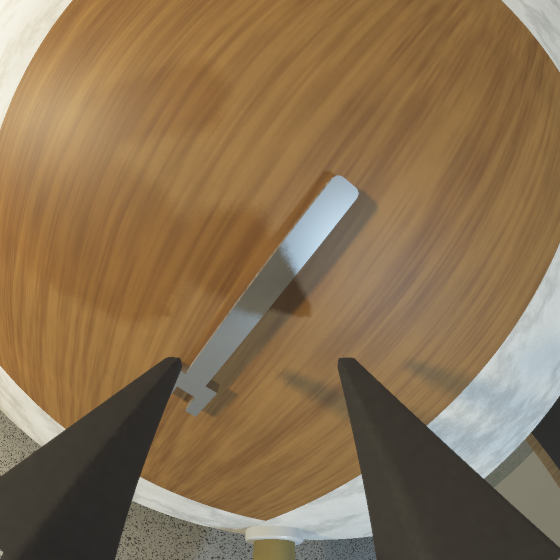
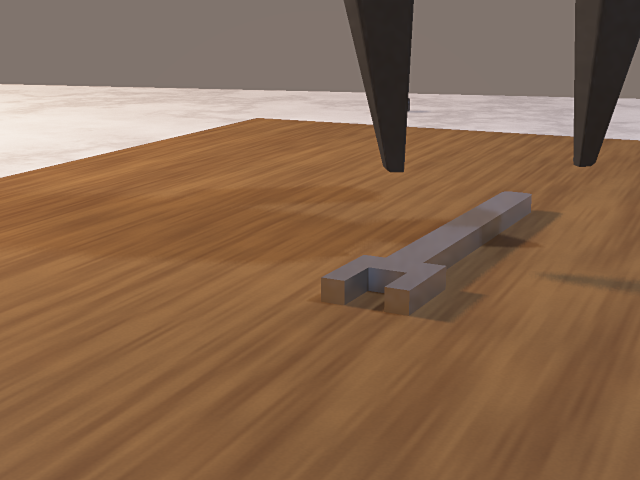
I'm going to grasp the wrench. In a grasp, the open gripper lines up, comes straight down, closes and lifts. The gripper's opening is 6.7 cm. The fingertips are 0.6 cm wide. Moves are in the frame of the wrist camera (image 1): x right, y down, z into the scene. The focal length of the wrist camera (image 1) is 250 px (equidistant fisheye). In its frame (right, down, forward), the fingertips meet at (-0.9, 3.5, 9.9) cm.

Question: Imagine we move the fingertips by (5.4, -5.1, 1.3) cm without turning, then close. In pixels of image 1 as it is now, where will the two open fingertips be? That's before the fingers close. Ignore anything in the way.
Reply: (303, 247) and (431, 248)

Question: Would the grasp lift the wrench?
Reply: No

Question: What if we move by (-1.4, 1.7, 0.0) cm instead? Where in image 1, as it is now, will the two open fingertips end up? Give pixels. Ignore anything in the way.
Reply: (159, 393) and (304, 400)

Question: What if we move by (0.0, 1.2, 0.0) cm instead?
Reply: (184, 387) and (336, 389)

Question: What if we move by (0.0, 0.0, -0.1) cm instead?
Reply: (180, 363) and (338, 363)

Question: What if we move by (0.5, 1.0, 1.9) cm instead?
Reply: (204, 370) and (337, 369)

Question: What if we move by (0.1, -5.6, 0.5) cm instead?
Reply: (186, 234) and (339, 229)
